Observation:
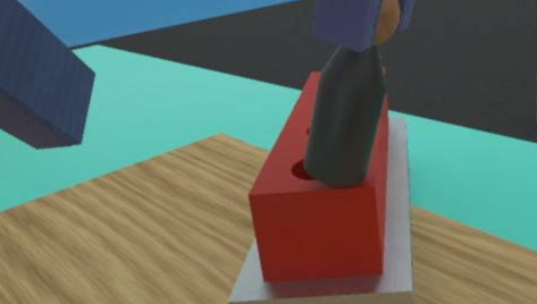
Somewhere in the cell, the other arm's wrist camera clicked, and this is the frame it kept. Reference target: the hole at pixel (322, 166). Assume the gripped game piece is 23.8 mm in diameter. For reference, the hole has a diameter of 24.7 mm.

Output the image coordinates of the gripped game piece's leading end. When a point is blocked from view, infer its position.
(335, 169)
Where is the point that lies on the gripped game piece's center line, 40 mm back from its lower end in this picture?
(355, 71)
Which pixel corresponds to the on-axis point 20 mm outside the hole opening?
(316, 119)
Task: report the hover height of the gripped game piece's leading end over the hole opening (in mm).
4.4 mm
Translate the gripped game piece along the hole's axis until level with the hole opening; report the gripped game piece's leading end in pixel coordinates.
(336, 179)
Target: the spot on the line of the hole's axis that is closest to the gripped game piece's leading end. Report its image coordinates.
(320, 156)
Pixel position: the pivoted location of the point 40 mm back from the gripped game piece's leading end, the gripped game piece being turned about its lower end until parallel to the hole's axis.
(323, 65)
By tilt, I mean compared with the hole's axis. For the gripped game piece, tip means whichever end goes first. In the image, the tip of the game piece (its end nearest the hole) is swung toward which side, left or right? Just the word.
left
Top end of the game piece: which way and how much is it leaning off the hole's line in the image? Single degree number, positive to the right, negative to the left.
16°
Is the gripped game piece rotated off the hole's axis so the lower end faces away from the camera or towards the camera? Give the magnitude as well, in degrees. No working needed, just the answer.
away, 8°
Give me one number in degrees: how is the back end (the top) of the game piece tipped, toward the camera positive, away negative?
+8°
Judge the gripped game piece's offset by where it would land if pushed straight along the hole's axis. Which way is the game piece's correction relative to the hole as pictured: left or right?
Left
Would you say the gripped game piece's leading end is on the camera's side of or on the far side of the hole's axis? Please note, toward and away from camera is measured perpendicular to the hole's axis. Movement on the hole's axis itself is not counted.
camera's side
